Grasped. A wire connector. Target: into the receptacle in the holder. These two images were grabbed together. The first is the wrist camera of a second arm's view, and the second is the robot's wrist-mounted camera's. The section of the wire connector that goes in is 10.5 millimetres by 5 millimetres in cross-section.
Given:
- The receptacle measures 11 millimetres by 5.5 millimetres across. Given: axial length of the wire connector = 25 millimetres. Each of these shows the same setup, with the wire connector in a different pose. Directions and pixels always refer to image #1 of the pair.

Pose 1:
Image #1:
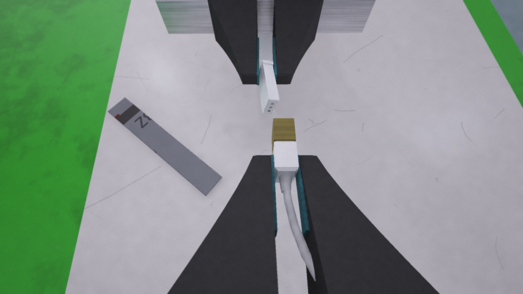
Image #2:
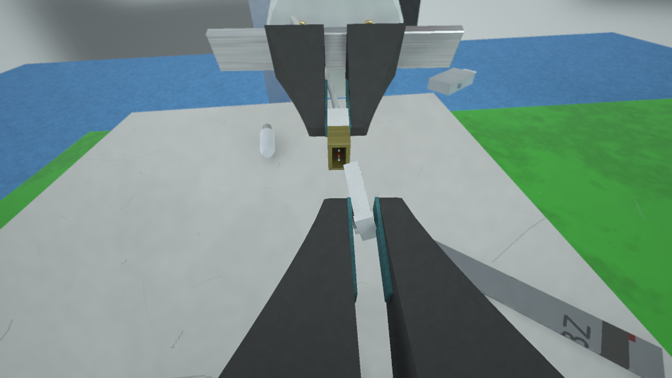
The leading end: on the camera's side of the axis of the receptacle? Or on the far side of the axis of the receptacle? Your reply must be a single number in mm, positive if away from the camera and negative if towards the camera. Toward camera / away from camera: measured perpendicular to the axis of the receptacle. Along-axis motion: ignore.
-2.7

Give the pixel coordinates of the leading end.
[270, 107]

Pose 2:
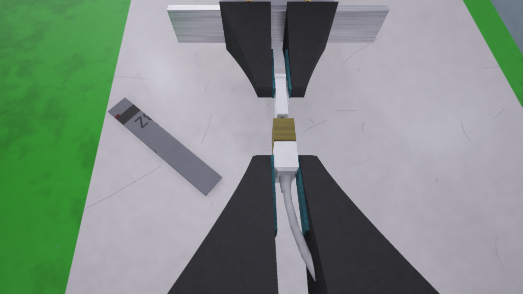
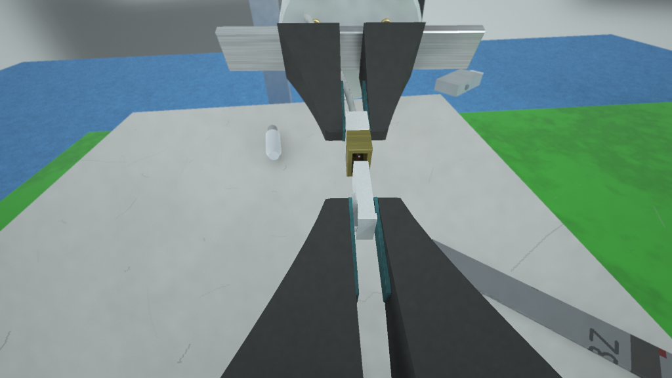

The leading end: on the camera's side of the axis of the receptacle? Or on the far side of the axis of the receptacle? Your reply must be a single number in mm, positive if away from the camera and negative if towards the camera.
0.0

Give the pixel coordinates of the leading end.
[281, 121]

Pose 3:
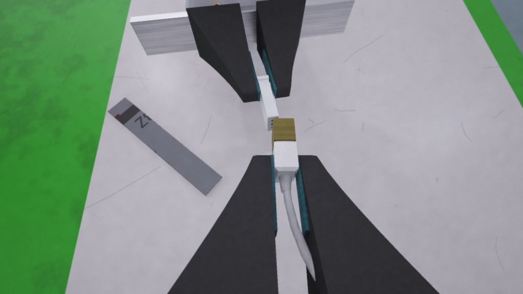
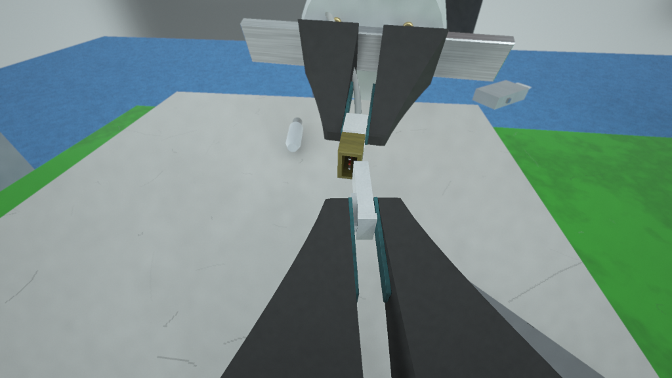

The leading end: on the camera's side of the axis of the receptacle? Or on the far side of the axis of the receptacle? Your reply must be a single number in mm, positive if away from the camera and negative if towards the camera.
-0.8

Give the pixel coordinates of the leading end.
[272, 124]

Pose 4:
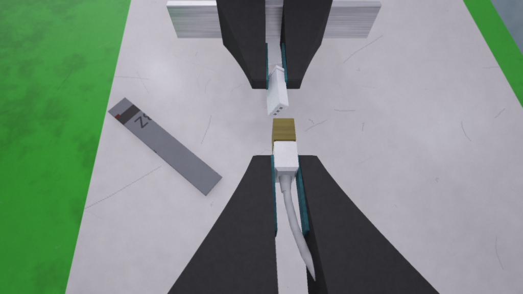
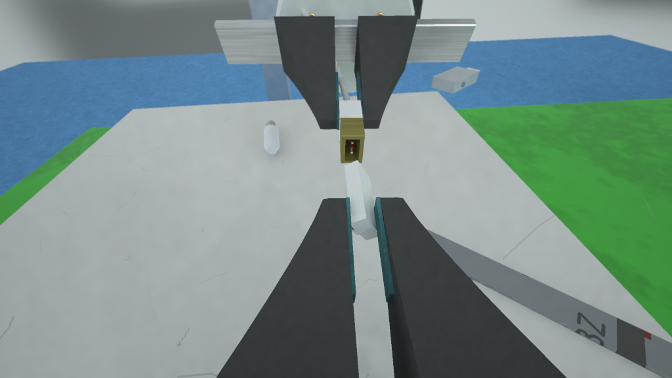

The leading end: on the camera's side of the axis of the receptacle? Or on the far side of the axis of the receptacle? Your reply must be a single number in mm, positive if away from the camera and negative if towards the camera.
0.6

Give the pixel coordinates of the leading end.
[278, 111]

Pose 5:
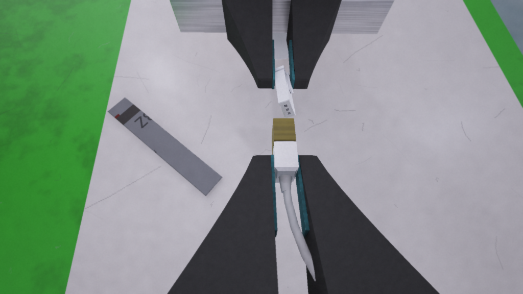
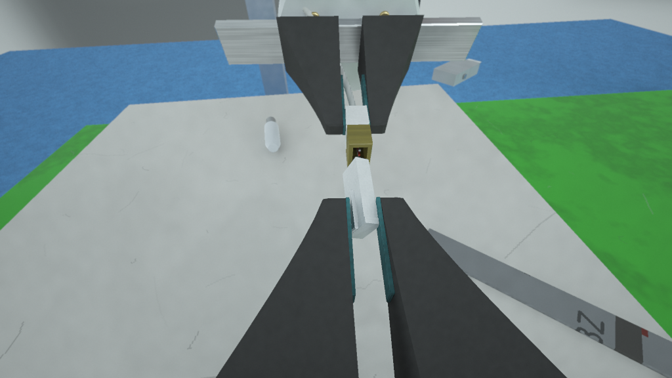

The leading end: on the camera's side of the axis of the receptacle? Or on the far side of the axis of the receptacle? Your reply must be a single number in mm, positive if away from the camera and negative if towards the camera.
-3.1

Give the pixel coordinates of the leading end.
[287, 109]

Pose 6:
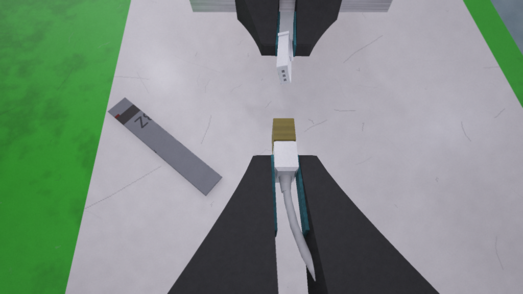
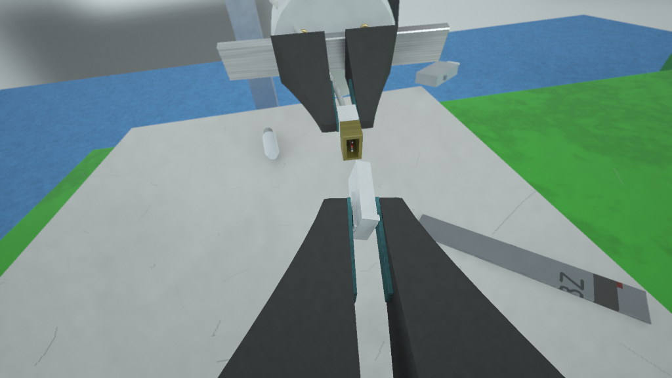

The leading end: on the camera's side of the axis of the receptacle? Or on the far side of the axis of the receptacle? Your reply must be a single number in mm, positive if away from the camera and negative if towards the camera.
-9.3

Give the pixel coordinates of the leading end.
[284, 75]
